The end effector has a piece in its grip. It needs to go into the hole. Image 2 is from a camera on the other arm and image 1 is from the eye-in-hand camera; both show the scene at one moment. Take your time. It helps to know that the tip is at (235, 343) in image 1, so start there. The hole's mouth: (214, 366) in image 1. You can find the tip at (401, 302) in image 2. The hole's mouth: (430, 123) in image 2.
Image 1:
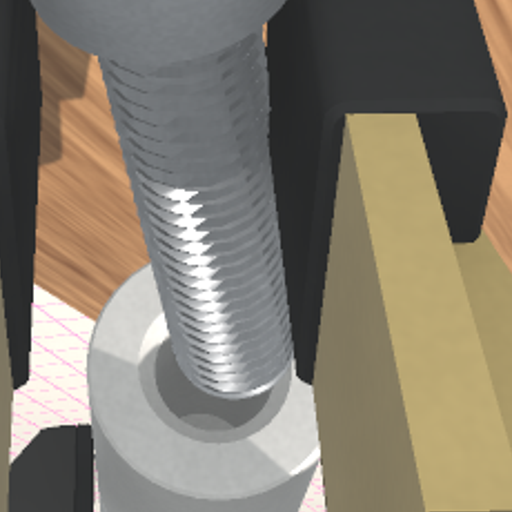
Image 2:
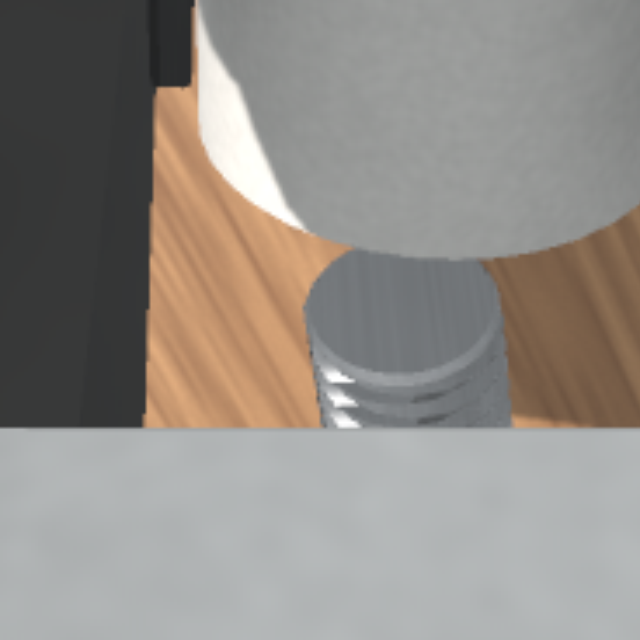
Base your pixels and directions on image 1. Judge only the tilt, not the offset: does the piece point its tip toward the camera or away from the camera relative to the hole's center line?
Toward

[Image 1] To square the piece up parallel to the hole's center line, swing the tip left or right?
Left

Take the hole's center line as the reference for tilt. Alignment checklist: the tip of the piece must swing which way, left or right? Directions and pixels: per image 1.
left

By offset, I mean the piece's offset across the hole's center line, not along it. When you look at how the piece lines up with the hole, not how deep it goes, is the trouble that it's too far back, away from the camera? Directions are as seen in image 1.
No

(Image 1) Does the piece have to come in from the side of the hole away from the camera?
No
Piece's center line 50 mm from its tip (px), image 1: (173, 8)
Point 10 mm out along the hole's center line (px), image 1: (219, 333)
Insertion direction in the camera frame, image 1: [0.01, 0.53, 0.85]
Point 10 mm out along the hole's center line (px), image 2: (423, 266)
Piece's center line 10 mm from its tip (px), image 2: (415, 414)
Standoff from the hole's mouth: 12 mm
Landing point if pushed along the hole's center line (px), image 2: (408, 138)
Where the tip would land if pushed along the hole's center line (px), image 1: (229, 380)

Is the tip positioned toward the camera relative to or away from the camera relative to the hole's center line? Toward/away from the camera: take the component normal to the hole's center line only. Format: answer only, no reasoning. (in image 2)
Toward

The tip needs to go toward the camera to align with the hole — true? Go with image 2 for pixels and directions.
No
